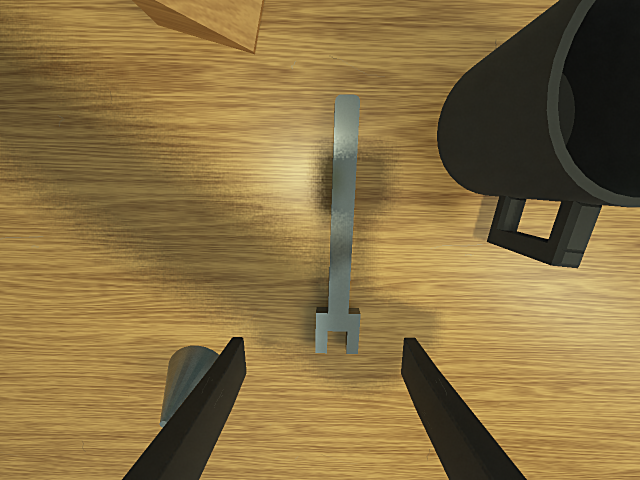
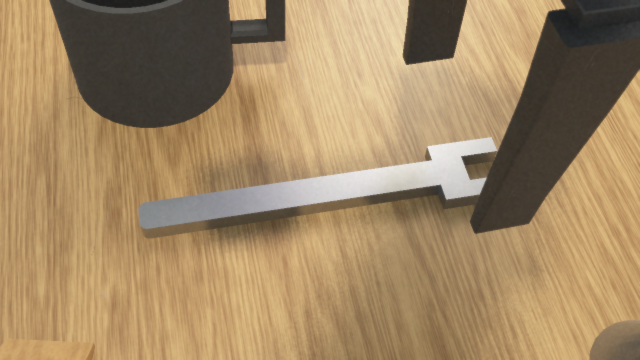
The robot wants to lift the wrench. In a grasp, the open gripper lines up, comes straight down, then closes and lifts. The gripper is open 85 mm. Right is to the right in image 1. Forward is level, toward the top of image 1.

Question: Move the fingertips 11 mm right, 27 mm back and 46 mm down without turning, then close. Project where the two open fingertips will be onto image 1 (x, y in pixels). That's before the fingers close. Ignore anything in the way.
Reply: (281, 343) and (394, 343)

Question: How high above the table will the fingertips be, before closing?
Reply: 5 mm

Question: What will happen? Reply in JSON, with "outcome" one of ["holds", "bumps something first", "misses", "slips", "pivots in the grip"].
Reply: {"outcome": "holds"}

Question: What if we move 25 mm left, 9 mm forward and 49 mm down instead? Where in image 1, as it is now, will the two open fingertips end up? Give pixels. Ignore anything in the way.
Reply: (231, 297) and (347, 297)

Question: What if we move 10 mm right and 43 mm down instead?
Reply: (277, 312) and (396, 313)

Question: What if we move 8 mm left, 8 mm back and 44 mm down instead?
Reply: (253, 322) and (370, 322)

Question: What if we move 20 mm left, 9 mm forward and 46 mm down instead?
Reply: (236, 299) and (354, 299)

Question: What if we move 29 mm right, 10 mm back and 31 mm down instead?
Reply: (303, 337) and (429, 337)
